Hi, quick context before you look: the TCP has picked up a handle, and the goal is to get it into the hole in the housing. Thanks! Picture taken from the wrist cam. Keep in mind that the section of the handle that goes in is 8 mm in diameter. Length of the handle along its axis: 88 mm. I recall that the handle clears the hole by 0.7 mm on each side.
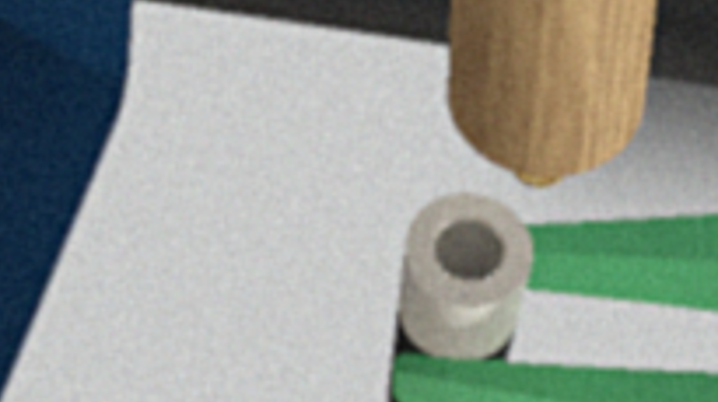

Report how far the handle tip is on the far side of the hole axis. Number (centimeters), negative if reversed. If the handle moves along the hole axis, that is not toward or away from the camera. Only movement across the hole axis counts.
0.41

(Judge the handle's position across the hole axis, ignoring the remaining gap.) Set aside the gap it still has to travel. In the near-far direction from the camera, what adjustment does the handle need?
Move it nearer the camera.

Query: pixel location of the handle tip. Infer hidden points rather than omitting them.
[539, 163]

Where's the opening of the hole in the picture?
[468, 248]

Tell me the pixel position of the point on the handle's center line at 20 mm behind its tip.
[547, 71]

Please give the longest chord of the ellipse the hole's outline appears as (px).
69

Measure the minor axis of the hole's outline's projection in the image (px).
61

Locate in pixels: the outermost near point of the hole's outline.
[462, 278]

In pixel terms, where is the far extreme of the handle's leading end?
[544, 139]

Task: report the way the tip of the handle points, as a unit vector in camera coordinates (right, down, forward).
[-0.02, 0.66, 0.75]

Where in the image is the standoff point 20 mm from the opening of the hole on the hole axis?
[482, 170]

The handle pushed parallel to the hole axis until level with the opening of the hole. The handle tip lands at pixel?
[523, 233]

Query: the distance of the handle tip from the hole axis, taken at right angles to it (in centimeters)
0.80
